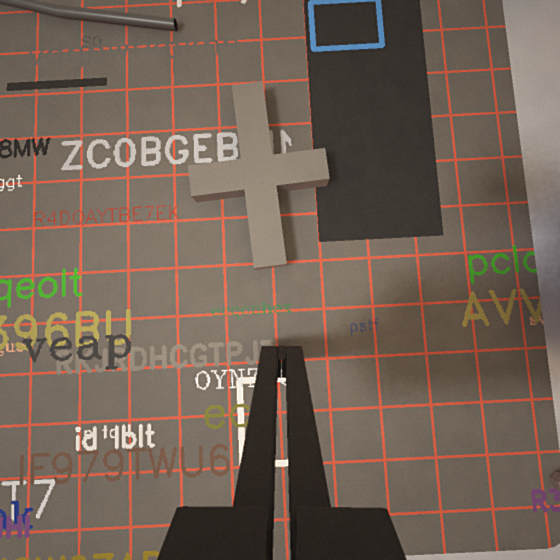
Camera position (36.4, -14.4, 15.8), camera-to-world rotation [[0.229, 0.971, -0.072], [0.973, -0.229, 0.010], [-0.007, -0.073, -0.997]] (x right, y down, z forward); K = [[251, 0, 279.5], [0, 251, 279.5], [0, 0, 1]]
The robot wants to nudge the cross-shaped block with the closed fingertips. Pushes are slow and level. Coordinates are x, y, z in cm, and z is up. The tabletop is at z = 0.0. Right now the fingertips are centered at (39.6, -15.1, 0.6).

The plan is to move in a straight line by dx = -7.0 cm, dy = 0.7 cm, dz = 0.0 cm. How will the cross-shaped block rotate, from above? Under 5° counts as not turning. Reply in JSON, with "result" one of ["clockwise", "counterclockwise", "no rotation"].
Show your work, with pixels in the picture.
The push goes from (281, 353) to (266, 239).
In the picture, it goes mostly up.
The center of mass is at (259, 176).
The push's line passes through the center of mass.
Pushing up, through the center of mass, slides it with almost no turn.
Answer: {"result": "no rotation"}

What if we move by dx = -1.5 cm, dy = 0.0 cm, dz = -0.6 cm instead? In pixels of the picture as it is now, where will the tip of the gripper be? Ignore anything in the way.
(276, 328)
